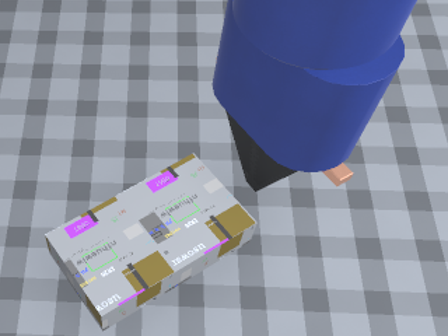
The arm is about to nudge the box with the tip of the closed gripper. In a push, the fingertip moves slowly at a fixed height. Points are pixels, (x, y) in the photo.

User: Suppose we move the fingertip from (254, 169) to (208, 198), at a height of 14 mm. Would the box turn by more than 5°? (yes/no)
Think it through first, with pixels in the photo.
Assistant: In the photo, it goes mostly left.
The center of mass is at (150, 238).
The push's line passes through the center of mass.
Pushing left, through the center of mass, slides it with almost no turn.
Answer: no
